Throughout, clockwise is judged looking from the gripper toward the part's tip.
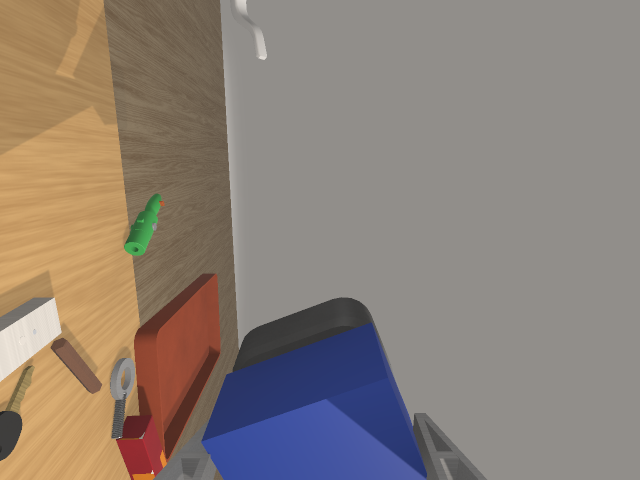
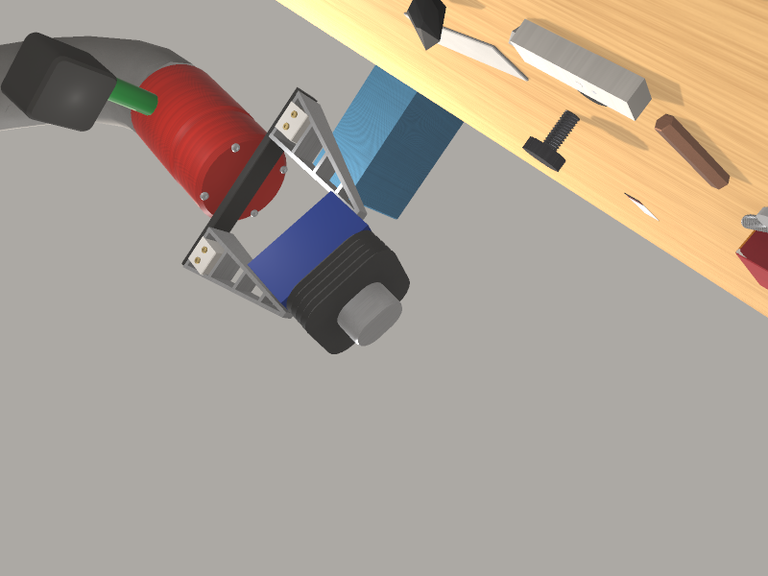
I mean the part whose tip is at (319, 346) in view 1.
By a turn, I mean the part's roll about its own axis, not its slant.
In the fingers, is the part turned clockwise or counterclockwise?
Counterclockwise

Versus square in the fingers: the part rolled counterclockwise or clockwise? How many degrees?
Counterclockwise, 22°

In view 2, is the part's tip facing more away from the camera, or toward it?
Toward
